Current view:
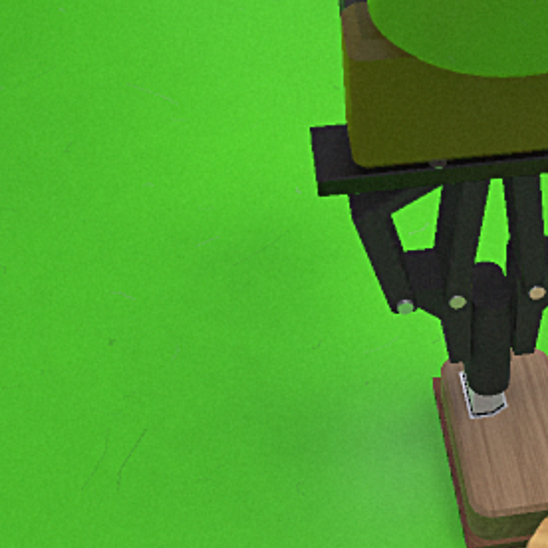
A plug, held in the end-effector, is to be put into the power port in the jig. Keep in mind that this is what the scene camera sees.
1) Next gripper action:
It's lined up and straight, so push it straight in.
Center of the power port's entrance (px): (484, 393)
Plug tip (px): (484, 392)
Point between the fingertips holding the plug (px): (487, 337)
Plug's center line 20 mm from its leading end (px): (485, 349)
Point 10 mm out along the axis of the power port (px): (484, 372)
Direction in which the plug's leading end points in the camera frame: [-0.01, 0.79, 0.61]
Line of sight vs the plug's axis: 41°
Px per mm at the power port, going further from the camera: 2.4
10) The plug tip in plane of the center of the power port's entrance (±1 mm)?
Yes
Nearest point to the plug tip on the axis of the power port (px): (484, 392)
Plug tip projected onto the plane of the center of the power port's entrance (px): (484, 392)
